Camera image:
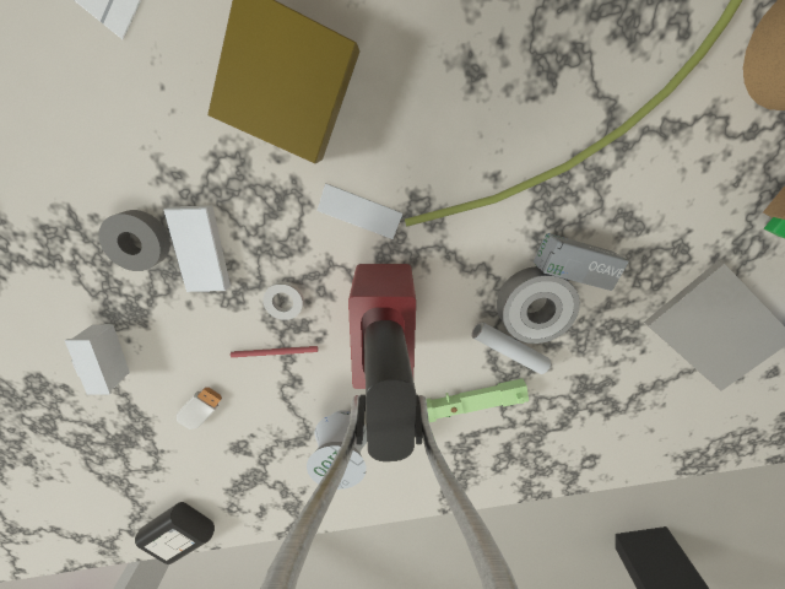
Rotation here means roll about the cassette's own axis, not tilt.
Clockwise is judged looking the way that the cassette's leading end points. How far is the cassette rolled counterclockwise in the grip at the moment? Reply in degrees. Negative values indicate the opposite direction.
0
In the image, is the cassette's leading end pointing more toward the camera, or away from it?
away
